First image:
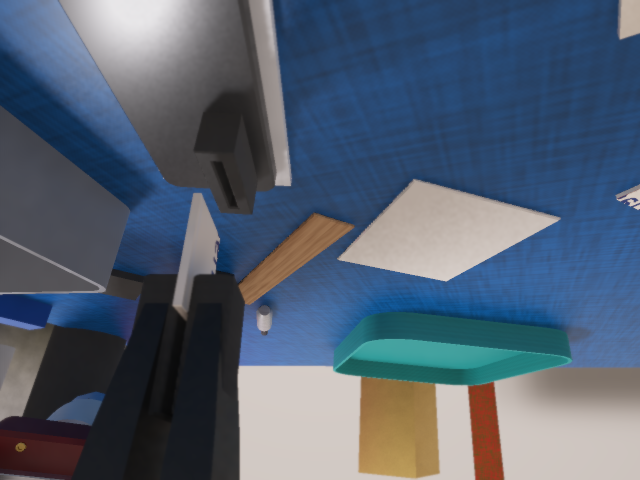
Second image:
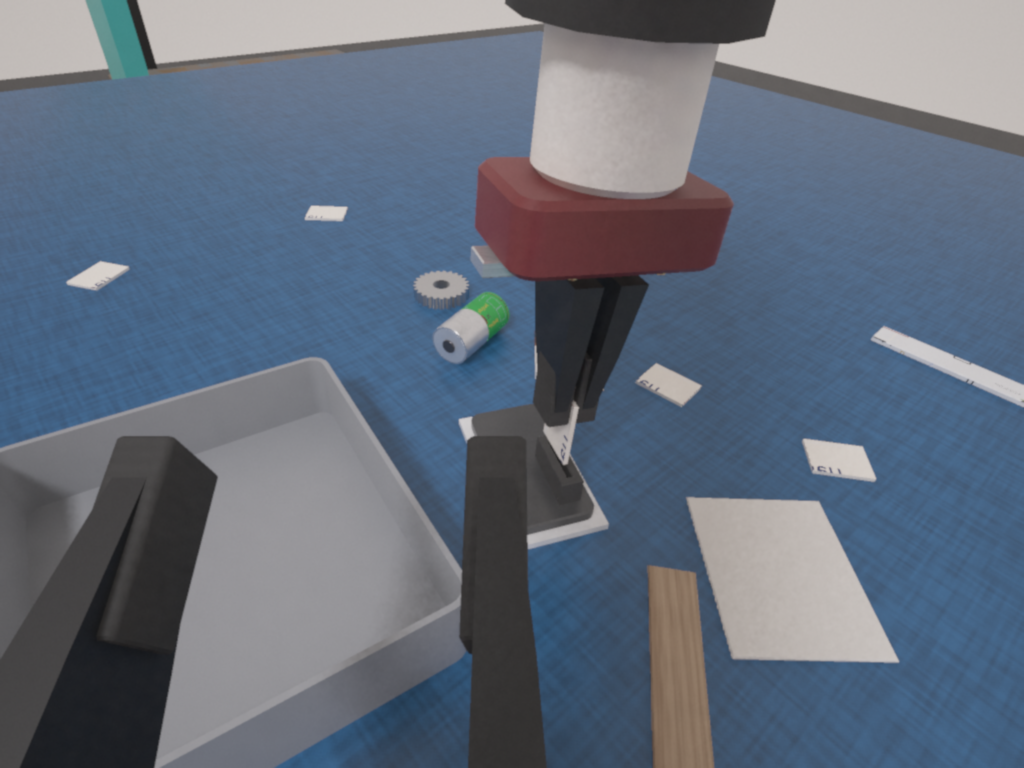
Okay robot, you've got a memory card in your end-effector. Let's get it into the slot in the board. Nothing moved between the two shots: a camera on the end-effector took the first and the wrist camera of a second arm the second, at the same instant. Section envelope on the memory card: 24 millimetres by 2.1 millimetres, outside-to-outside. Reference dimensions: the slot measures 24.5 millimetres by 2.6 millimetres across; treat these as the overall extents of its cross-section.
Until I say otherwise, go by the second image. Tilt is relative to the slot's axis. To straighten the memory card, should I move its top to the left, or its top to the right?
Top to the left
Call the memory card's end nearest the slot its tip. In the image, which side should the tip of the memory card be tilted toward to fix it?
Right
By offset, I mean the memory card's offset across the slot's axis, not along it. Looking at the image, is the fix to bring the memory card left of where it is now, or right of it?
The fix is to bring it right.
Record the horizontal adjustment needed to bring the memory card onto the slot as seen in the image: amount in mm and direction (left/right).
3 mm right
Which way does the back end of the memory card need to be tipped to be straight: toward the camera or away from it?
The back end needs to be tipped toward the camera.
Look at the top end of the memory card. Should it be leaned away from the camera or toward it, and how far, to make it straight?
Toward the camera, 5.3 degrees
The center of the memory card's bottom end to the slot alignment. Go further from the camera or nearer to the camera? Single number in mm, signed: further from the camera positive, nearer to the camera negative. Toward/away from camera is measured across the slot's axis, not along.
3
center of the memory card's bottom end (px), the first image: (208, 216)
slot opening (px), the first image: (226, 187)
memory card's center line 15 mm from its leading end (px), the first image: (200, 262)
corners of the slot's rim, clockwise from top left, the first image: (212, 162), (221, 162), (237, 208), (229, 207)
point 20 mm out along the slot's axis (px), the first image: (213, 248)
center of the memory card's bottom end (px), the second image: (555, 447)
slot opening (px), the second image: (559, 457)
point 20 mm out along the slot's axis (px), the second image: (564, 427)
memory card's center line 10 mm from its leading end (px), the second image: (558, 430)
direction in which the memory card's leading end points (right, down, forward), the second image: [-0.09, 0.82, 0.57]
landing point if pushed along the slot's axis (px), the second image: (553, 461)
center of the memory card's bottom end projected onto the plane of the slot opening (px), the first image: (214, 189)
